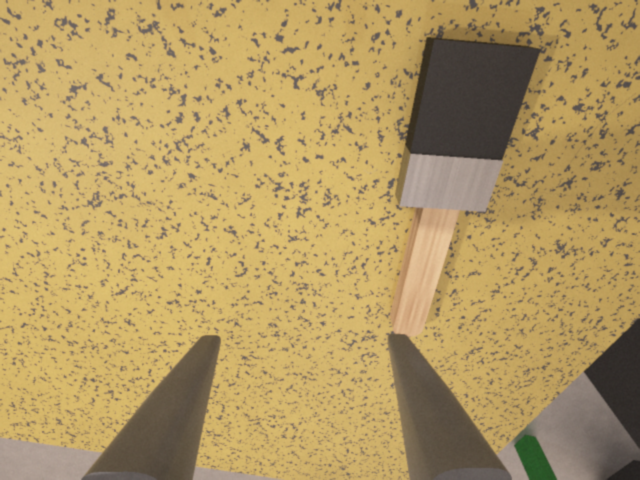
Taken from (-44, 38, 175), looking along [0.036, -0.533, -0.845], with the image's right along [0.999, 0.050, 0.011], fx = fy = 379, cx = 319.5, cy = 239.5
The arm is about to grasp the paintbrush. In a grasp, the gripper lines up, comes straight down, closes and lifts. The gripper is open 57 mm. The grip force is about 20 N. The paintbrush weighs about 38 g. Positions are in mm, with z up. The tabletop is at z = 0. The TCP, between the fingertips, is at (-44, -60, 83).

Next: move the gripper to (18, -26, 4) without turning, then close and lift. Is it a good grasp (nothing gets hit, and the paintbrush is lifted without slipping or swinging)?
Yes
